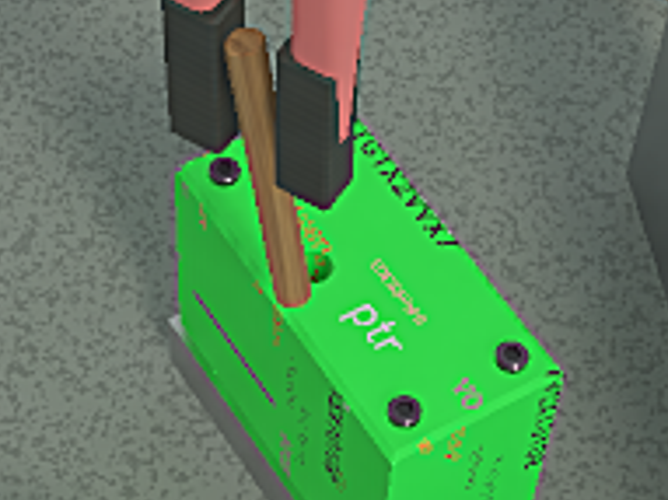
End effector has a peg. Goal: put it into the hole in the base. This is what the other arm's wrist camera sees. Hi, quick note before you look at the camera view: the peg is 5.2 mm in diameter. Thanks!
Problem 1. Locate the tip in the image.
(293, 295)
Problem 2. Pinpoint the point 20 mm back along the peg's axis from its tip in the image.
(274, 194)
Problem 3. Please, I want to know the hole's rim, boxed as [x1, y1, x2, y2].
[294, 251, 333, 282]
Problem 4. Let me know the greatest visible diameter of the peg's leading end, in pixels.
38
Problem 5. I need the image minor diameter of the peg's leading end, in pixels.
28
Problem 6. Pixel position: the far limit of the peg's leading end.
(294, 281)
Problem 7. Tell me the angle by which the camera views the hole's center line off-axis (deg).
37
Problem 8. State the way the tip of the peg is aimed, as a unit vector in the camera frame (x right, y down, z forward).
[0.14, 0.58, 0.80]
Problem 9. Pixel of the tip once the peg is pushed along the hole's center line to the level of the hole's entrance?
(291, 332)
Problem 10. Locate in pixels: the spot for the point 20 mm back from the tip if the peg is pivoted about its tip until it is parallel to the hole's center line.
(297, 205)
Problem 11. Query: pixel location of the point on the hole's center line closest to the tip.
(316, 228)
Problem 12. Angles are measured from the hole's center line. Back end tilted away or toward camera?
away
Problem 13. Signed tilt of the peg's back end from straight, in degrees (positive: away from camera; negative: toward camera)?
+5°
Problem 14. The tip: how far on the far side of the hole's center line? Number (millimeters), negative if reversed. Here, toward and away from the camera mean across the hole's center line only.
-11.7
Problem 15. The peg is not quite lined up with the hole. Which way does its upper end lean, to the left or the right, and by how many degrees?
To the left, 9°
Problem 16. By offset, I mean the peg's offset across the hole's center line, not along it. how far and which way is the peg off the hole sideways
2.7 mm left
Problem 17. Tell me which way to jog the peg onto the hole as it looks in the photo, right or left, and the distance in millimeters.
Right, 2.7 millimeters
